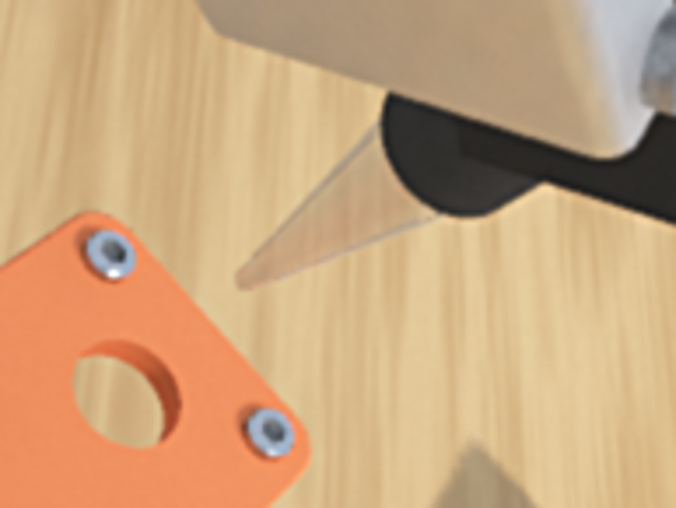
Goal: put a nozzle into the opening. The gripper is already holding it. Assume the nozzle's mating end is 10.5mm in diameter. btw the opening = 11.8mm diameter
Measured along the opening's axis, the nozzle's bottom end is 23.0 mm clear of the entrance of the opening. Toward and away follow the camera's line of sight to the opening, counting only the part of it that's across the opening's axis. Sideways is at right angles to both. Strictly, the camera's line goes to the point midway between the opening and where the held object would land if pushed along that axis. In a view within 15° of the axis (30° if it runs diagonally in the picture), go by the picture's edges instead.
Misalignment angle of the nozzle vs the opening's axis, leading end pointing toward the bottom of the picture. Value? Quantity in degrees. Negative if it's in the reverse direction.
-4
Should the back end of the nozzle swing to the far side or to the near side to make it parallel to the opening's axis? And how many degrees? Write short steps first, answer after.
Leading end at [245, 280]
30 mm back along its center line: [399, 176]
If it were straight, that would be at [439, 110]
The difference has a component of 62.5 px to the near side
At about 7.82 px/mm, that's 62.5 / 7.82 = 8.0 mm
Its back end leans asin(8.0 / 30) = 15° that way, so its leading end points to the far side
Answer: Far side, 15°
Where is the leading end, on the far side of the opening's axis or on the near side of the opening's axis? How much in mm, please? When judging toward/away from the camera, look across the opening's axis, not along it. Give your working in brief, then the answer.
Leading end at [245, 280], opening at [128, 392]
Gap along the axis ≈ 23.0 mm
Pushed straight in, it lands at [121, 389]
Its miss has a component of 2.2 px to the near side
Scale that way ≈ 8.17 px/mm
Offset = 2.2 / 8.17 = 0.3 mm
Answer: Near side, 0.3 mm
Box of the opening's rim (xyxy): [72, 339, 181, 447]
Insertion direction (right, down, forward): [-0.66, 0.50, 0.56]
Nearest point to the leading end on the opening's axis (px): [252, 284]
